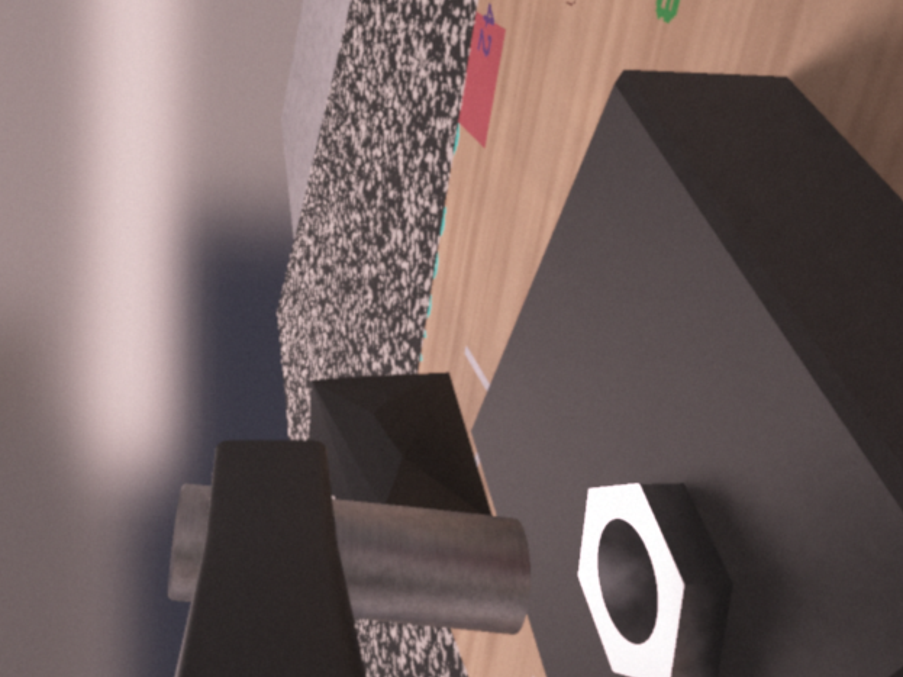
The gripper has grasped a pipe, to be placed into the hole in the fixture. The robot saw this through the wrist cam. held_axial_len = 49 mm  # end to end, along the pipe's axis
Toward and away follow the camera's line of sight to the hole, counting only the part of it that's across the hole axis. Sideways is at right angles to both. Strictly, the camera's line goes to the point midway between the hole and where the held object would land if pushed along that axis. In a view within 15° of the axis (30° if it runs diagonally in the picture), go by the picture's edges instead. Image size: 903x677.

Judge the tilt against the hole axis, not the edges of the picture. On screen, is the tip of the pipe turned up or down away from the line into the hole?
down
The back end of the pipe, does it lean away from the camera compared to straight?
Yes
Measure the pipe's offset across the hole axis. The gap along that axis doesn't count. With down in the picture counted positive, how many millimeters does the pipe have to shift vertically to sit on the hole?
1.2 mm
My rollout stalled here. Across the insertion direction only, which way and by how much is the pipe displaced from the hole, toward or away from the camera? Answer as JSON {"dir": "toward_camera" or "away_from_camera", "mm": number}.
{"dir": "away_from_camera", "mm": 2.6}
